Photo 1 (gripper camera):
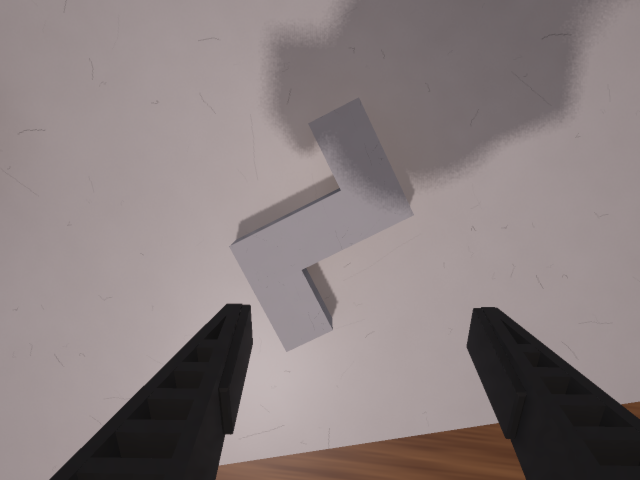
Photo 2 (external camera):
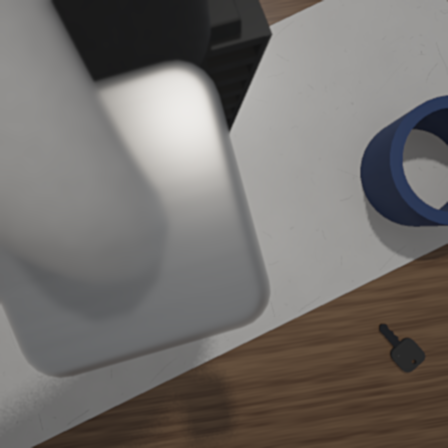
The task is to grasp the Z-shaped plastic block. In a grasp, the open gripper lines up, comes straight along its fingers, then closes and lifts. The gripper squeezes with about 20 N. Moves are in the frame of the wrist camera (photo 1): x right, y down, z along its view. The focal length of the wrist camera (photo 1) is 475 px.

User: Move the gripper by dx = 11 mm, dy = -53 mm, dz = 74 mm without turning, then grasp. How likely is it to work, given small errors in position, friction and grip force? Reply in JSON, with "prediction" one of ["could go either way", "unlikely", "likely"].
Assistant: {"prediction": "likely"}

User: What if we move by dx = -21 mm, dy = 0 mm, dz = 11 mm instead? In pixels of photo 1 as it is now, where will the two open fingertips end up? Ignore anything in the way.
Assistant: [183, 316] and [382, 319]
